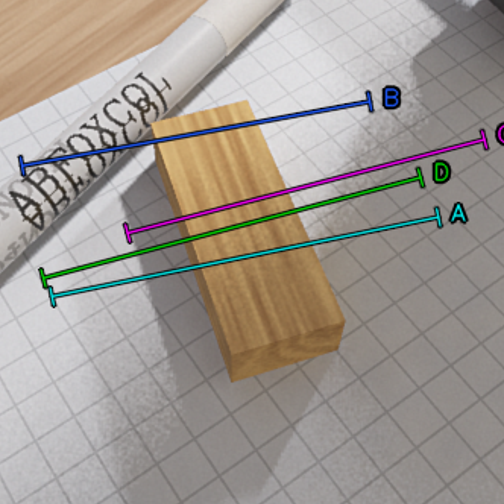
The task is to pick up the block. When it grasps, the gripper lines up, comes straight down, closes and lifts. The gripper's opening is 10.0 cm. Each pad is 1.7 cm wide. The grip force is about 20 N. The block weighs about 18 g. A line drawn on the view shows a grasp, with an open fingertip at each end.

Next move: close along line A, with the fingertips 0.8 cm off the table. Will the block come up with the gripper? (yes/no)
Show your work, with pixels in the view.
Open fingertips: [52, 296] and [438, 217]
Way in: clear.
The fingers overlap it by 0.8 cm from their tips.
Width at the pads: 2.8 cm
Once gripped, the pads press on it head-on.
Weight: about 18 g
Center of mass: [239, 230], 0.8 cm horizontally from the middle of where it's gripped
The pads can hold that.
Answer: yes
